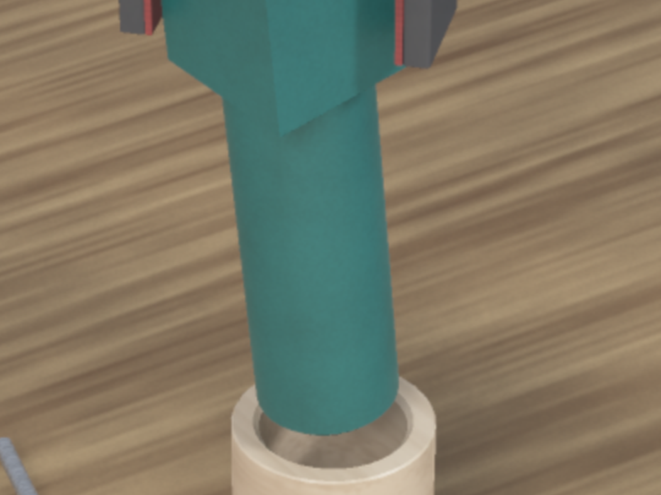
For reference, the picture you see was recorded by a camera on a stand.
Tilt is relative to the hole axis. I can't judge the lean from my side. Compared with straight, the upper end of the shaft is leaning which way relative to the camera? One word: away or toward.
toward

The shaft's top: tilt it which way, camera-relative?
Away from the camera.

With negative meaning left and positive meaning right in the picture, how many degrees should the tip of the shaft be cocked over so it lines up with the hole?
-4°

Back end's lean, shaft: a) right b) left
b

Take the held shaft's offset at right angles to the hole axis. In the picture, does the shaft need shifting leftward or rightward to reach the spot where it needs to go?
It needs shifting rightward.

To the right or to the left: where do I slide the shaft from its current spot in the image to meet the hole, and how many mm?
To the right, 0.9 mm
